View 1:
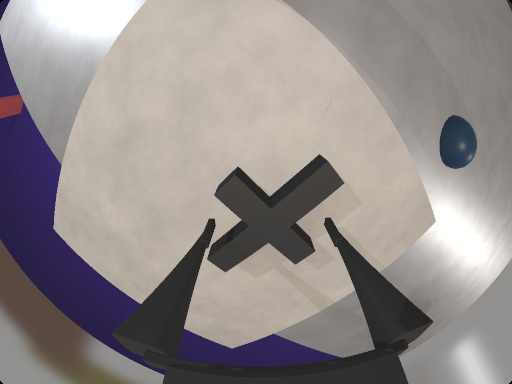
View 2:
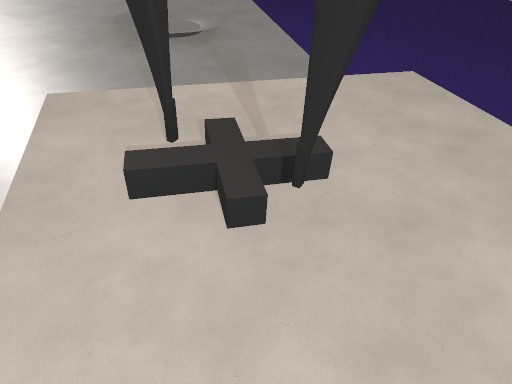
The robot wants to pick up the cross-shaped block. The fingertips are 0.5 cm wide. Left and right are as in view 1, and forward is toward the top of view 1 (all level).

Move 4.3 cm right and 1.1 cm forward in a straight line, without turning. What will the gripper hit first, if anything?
The cross-shaped block
